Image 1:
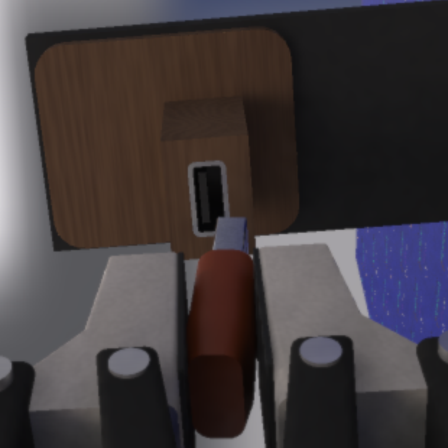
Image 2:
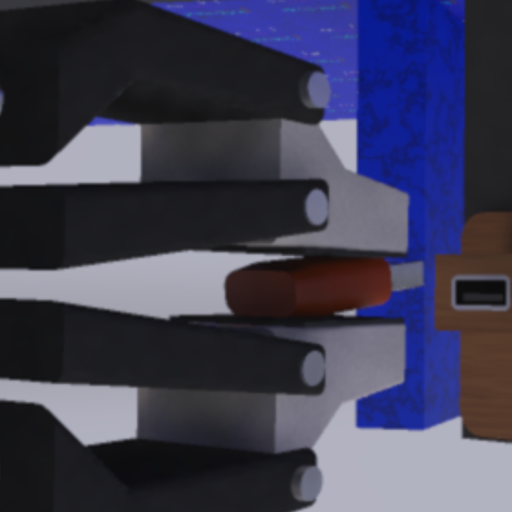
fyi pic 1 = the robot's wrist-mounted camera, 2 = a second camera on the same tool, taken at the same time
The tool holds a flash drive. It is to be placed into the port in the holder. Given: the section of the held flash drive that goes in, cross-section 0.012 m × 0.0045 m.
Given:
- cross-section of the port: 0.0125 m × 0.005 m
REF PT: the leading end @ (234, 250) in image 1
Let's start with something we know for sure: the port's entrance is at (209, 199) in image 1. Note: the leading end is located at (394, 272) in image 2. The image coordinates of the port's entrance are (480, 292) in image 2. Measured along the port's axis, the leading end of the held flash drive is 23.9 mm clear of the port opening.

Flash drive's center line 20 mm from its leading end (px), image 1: (224, 329)
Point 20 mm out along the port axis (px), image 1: (211, 246)
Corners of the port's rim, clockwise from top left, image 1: (192, 167), (220, 164), (225, 230), (198, 232)
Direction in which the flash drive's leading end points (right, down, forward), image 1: [0.10, -0.41, 0.91]
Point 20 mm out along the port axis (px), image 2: (412, 292)
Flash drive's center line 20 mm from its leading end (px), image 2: (320, 283)
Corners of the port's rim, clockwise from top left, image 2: (455, 279), (506, 280), (506, 306), (455, 305)
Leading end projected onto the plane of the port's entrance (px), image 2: (477, 274)
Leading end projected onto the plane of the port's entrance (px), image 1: (228, 193)
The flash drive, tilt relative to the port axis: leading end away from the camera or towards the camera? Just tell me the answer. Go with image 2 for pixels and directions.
Away
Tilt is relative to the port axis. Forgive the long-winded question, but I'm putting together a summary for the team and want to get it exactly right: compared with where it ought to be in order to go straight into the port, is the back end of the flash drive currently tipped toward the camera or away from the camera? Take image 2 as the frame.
Toward
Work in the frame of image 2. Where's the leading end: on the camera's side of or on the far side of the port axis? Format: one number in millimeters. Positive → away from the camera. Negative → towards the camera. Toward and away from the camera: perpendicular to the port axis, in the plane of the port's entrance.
1
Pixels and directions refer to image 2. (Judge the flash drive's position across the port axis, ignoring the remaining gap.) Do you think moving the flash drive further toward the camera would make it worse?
No
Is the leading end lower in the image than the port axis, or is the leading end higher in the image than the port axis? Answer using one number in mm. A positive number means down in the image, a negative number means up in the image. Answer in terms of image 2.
-4
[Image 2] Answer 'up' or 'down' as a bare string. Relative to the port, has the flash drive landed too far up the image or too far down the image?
up
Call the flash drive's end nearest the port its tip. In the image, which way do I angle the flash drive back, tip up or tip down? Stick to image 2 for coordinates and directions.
Tip down
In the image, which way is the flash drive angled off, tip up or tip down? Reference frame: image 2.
Tip up
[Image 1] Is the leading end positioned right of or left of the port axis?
Right
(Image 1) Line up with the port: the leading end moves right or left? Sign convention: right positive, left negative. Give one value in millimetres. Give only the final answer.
-4
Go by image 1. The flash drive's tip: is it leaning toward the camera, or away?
toward
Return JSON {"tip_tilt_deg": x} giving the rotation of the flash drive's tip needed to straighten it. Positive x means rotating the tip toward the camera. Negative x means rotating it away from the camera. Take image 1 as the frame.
{"tip_tilt_deg": -7.0}
